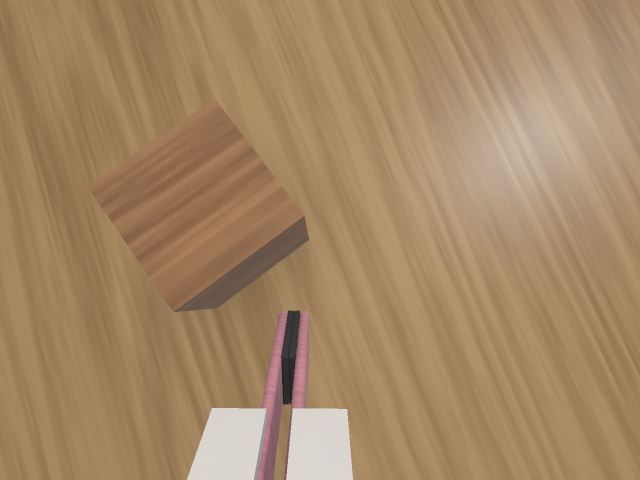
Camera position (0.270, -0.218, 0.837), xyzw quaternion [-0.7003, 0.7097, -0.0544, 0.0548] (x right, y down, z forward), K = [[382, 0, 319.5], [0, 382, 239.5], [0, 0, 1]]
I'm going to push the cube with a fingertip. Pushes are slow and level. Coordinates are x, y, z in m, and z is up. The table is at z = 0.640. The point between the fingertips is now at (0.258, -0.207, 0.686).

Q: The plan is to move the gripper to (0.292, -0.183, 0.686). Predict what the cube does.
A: It slides along with almost no turn.
